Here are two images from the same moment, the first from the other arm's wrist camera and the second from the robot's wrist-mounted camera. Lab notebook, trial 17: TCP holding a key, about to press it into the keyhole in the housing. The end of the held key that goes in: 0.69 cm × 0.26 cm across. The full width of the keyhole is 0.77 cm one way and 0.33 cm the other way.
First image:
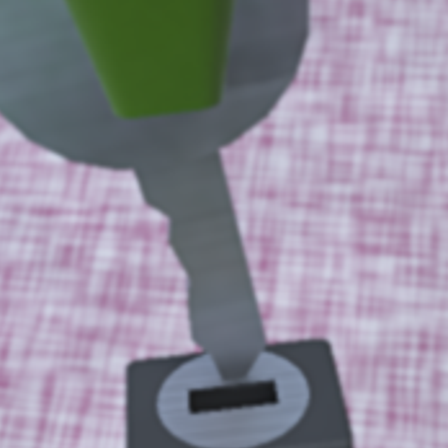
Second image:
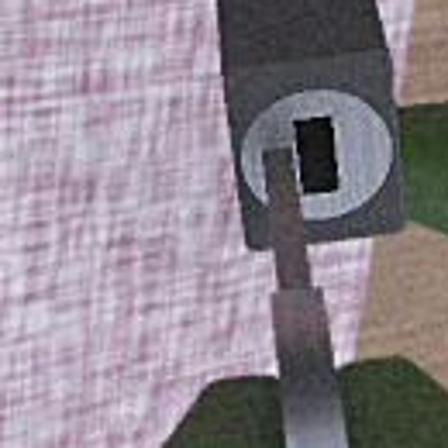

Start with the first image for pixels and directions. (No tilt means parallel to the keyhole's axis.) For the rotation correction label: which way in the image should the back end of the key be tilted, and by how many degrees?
Right, 6.6°

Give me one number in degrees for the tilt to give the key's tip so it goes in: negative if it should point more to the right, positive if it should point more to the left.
+6.6°

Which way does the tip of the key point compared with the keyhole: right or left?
Right

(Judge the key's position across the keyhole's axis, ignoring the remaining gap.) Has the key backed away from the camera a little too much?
Yes
